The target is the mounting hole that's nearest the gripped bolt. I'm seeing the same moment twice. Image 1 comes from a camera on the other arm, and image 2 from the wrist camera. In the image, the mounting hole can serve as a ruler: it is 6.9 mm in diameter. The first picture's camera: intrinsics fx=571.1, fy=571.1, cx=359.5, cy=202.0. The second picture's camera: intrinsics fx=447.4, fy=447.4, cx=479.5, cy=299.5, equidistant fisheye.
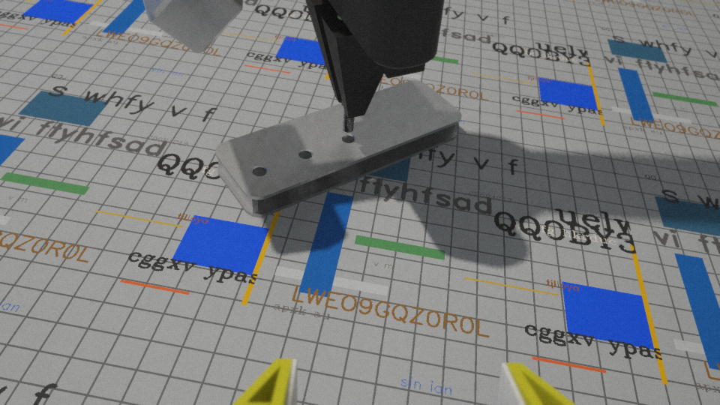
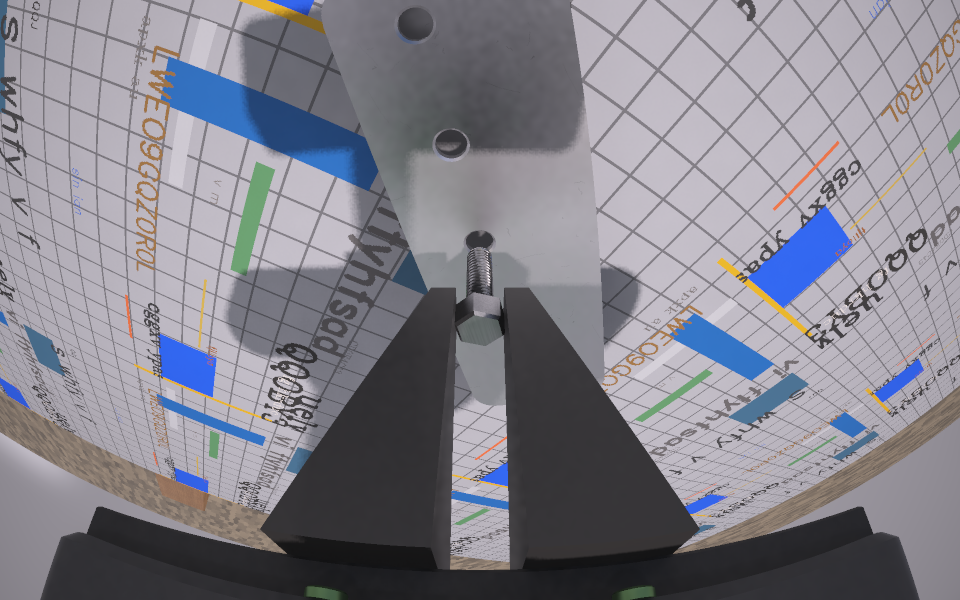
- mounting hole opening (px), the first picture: (348, 138)
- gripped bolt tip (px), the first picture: (347, 129)
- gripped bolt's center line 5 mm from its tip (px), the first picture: (348, 122)
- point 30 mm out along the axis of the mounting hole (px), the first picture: (352, 92)
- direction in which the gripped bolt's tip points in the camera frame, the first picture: [-0.09, 0.70, 0.70]
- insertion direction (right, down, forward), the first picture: [-0.09, 0.70, 0.71]
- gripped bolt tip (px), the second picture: (479, 256)
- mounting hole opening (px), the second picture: (479, 243)
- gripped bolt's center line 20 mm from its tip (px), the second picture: (479, 318)
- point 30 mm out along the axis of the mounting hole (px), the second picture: (479, 335)
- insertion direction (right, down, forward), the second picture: [0.00, -0.70, 0.72]
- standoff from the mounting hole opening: 6 mm
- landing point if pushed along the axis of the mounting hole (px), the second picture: (479, 240)
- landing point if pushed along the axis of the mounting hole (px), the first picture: (347, 138)
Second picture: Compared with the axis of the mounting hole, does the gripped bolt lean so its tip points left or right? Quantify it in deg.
0°
